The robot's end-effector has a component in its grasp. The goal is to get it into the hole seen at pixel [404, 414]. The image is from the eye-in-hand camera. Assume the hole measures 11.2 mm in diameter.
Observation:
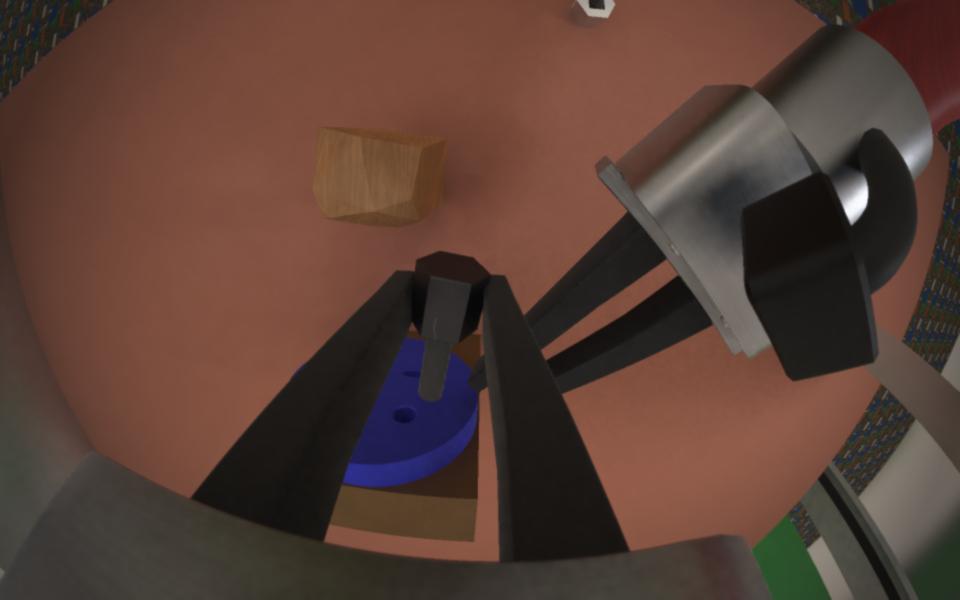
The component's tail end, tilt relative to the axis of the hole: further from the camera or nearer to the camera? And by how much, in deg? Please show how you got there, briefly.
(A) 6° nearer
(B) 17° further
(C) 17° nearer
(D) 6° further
If it were straight, the component would be seen about 50° from end-on
It's seen about 44° from end-on
Its tail end leans 50 - 44 = 6° nearer to the camera, so its tip points further from the camera
=> A
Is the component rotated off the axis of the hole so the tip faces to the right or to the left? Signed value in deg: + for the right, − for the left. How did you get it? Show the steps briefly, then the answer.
Tip at (429, 395)
50 mm back along its center line: (448, 291)
If it were straight, that would be at (426, 283)
The difference has a component of 20.7 px to the right
At about 2.89 px/mm, that's 20.7 / 2.89 = 7.2 mm
Its tail end leans asin(7.2 / 50) = 8° that way, so its tip points to the left
=> -8
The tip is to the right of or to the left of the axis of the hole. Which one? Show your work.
Tip at (429, 395), hole at (404, 414)
Gap along the axis ≈ 21.5 mm
Pushed straight in, it lands at (431, 430)
Its miss has a component of 25.1 px to the right
Scale that way ≈ 2.14 px/mm
Offset = 25.1 / 2.14 = 11.7 mm
=> right
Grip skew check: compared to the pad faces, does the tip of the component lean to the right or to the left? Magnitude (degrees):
9° left
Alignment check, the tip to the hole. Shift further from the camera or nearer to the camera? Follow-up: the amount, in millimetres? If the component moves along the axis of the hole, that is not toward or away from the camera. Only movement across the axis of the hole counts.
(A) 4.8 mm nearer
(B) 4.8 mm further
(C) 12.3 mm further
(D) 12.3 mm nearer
C
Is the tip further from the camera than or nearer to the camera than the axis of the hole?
nearer
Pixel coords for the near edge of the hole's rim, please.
(405, 421)
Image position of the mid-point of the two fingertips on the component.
(449, 294)
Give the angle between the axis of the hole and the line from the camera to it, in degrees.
47
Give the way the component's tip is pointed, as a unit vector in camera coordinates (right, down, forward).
[-0.21, 0.85, 0.48]
